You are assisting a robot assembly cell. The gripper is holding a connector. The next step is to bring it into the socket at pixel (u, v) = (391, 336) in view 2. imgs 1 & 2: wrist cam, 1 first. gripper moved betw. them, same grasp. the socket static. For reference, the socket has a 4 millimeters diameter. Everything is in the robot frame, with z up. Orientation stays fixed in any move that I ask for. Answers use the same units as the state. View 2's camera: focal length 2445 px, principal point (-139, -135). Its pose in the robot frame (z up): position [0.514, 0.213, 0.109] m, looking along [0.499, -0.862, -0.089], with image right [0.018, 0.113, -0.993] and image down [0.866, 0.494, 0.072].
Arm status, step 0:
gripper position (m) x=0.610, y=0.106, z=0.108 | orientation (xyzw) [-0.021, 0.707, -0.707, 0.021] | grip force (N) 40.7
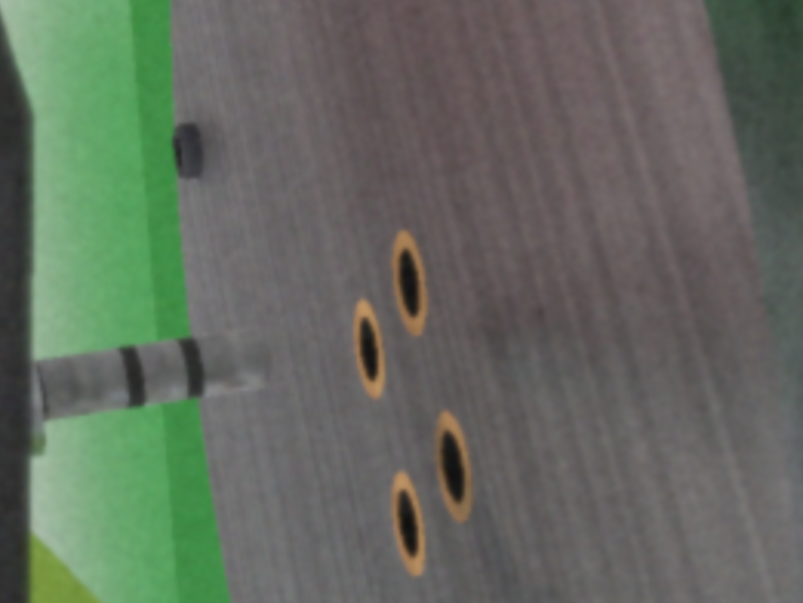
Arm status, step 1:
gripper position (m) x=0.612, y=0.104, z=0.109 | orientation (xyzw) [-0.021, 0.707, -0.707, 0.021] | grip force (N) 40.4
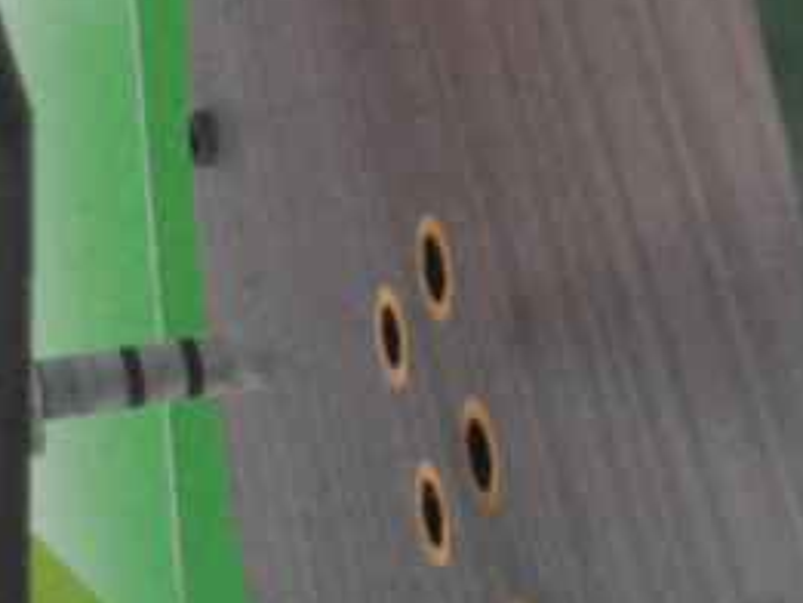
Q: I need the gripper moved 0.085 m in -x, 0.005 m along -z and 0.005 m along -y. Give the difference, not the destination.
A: x=-0.085, y=-0.005, z=-0.005

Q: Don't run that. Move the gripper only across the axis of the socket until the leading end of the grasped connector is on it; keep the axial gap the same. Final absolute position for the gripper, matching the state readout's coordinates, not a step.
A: x=0.613, y=0.102, z=0.109
